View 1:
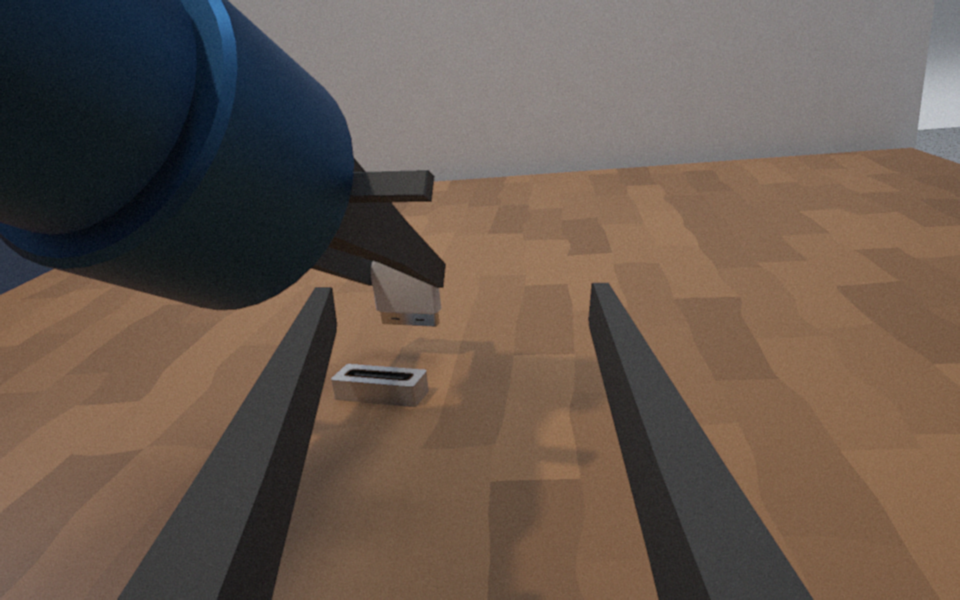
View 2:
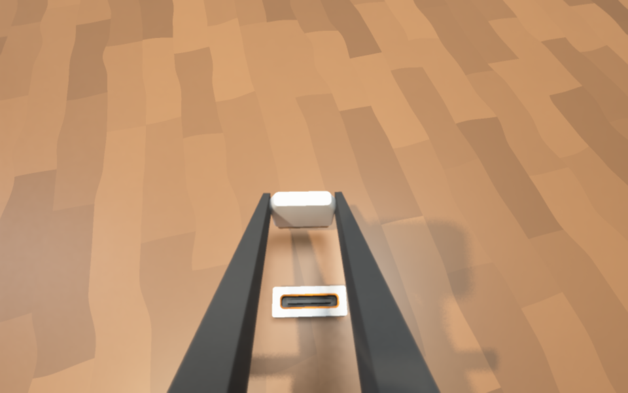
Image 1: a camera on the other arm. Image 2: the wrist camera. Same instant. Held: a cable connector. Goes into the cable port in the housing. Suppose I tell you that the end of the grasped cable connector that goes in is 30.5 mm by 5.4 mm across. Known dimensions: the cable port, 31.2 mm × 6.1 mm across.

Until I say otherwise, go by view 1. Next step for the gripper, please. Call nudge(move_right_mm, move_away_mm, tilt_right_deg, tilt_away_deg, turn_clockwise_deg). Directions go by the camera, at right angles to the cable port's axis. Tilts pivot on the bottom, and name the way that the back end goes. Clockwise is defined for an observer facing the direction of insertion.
nudge(-18.3, -39.2, 0, 0, 0)
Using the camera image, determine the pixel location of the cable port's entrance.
(378, 374)
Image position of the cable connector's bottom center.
(410, 323)
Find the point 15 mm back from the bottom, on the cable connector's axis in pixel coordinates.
(406, 295)
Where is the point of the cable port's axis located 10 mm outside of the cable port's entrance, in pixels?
(375, 354)
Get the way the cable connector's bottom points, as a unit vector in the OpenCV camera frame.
[0.09, 0.93, 0.35]
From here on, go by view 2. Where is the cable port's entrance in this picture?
(309, 301)
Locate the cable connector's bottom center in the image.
(303, 224)
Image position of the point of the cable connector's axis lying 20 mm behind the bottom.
(302, 210)
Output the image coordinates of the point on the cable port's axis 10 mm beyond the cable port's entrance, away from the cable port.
(309, 298)
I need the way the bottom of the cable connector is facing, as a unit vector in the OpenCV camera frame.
[-0.01, 0.44, 0.90]
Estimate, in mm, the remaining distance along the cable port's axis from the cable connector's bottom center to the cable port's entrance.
6.4 mm
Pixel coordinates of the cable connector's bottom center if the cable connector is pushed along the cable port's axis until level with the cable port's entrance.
(303, 228)
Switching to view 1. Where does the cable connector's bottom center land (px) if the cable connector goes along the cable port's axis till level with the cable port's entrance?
(412, 335)
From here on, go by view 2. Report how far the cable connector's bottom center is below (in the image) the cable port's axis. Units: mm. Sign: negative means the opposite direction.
-43.1
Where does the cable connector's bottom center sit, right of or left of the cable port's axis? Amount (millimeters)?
3.7 mm left
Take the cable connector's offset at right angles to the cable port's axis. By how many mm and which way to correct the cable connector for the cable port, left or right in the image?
3.7 mm right
